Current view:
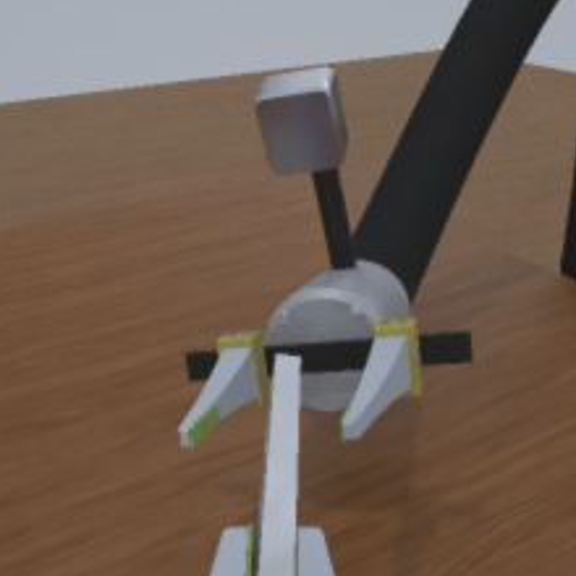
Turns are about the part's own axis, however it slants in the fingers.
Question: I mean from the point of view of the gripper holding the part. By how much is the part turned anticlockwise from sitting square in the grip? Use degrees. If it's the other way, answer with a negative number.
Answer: -9
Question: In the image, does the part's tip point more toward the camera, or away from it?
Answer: away
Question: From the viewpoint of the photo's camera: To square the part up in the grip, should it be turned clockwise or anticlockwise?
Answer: anticlockwise
